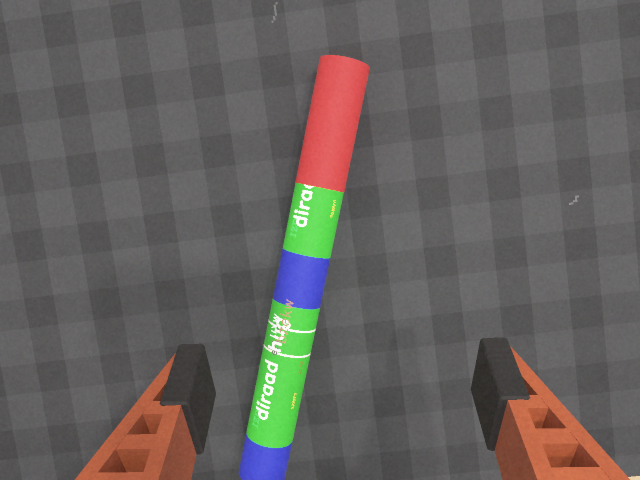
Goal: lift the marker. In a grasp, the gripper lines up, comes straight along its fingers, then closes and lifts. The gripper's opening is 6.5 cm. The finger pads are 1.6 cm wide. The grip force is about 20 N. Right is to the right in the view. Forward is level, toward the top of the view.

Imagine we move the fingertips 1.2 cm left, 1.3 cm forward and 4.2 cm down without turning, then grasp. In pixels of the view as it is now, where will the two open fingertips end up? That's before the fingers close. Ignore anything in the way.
(204, 288) and (403, 283)

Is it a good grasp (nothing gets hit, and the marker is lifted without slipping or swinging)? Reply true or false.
true

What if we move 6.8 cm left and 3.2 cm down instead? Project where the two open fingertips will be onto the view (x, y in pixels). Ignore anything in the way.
(20, 332) and (225, 327)

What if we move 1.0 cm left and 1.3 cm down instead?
(185, 353) and (423, 348)

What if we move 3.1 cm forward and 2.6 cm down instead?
(230, 235) and (453, 229)

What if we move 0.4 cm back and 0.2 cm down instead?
(211, 382) and (471, 377)
